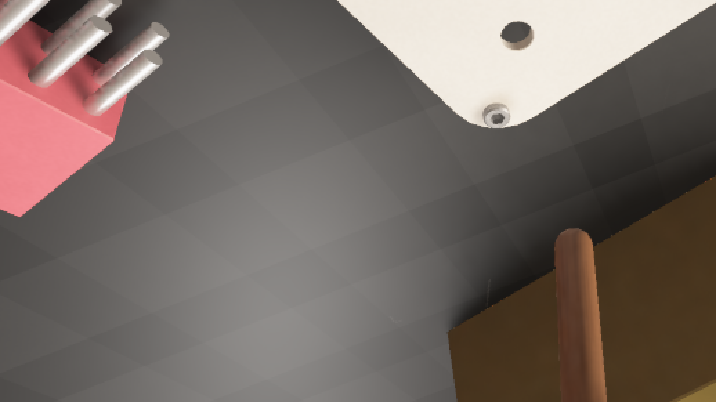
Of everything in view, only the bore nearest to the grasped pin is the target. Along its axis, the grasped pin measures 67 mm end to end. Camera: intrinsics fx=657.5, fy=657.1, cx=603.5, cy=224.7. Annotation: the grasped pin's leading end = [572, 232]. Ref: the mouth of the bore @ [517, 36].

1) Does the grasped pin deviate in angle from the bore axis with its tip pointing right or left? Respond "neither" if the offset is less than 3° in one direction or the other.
Right
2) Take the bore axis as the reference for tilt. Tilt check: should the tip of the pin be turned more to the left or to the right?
left
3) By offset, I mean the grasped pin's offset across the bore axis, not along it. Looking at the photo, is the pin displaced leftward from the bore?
Yes
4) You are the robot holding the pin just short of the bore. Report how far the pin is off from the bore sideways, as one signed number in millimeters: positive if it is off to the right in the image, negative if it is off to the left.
-1.1 mm
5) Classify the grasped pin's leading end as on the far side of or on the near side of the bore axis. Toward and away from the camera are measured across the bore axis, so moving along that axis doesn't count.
Far side
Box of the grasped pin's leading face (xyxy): [564, 227, 581, 238]
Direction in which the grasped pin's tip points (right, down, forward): [-0.08, -0.77, 0.63]
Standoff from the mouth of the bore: 43.0 mm
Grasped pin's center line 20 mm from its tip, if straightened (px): [613, 361]
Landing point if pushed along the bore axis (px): [514, 50]
